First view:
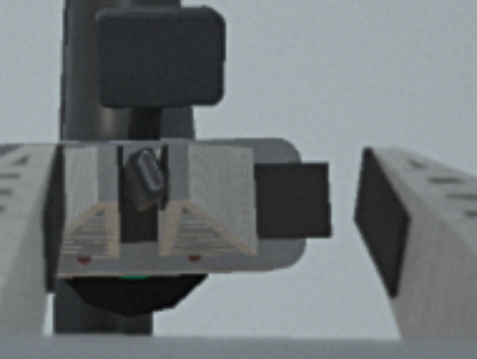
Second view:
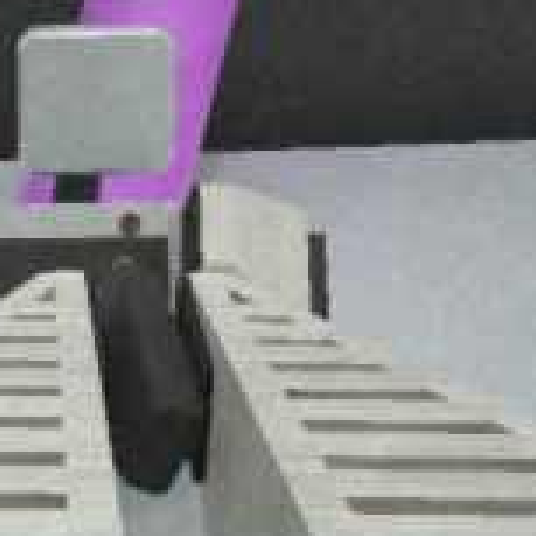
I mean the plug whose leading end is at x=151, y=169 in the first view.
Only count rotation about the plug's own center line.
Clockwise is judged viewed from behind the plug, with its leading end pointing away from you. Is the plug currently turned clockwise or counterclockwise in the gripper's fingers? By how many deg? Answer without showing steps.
23° clockwise

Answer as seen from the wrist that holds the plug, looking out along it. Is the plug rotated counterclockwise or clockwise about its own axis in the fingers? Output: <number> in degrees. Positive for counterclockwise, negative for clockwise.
-23

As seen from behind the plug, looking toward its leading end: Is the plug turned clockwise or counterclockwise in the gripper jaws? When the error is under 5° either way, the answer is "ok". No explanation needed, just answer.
Clockwise

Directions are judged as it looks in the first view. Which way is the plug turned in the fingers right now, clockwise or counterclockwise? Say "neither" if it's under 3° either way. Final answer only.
Counterclockwise

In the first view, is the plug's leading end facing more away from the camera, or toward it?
Toward
